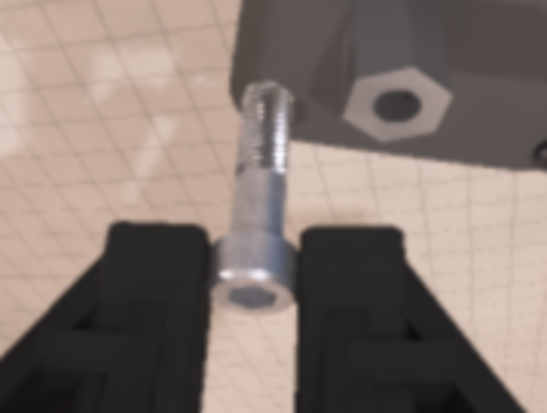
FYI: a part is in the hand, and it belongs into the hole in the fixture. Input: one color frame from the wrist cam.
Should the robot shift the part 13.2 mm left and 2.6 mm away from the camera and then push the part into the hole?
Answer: No. That move goes the wrong way. Shift the part 13.2 mm right and 2.6 mm away from the camera. Then guide it straight in.
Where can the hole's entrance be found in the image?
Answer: (397,106)
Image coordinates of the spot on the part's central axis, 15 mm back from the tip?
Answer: (257,222)
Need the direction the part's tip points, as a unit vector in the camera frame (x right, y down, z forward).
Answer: [0.00, -0.68, 0.73]
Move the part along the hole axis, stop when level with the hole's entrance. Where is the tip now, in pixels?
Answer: (268,88)
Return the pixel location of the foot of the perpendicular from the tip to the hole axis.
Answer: (397,115)
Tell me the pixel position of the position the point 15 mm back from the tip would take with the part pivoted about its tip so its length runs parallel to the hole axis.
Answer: (257,222)
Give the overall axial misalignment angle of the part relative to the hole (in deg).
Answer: 0
